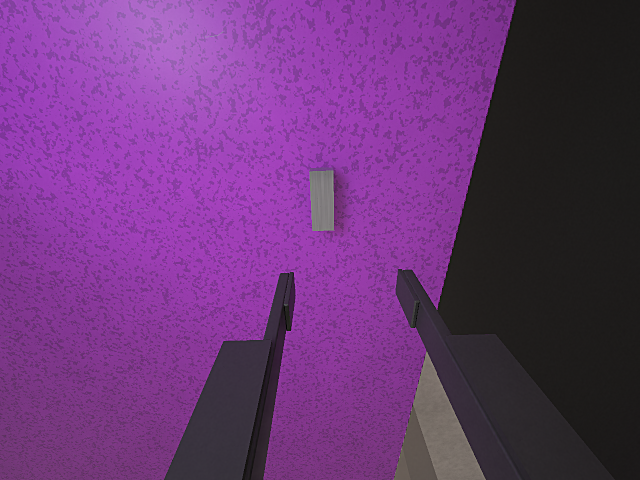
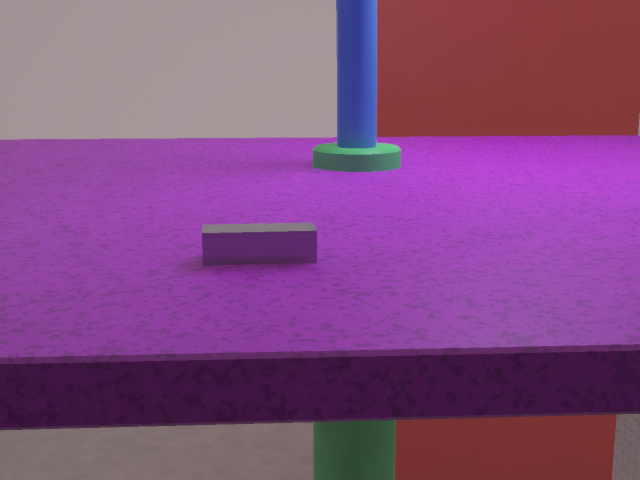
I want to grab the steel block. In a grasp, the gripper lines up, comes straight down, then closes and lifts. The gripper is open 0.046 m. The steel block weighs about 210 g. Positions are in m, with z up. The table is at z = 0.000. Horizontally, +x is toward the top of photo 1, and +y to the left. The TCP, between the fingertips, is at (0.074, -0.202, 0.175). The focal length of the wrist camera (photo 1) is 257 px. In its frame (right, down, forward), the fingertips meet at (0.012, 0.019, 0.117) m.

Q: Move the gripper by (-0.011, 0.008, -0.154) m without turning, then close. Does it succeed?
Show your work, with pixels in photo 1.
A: Open fingertips: (300, 204) and (345, 203)
Their height above the table: 0.021 m
Way in: clear.
Between the pads: nothing. They close 0.002 m short of it.
Answer: No.

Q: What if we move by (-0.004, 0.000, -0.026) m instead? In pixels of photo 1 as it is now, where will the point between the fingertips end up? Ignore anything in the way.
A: (340, 261)

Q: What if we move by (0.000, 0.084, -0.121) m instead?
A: (236, 203)

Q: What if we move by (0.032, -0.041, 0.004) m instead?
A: (455, 218)

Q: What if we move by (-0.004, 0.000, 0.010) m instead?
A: (347, 303)
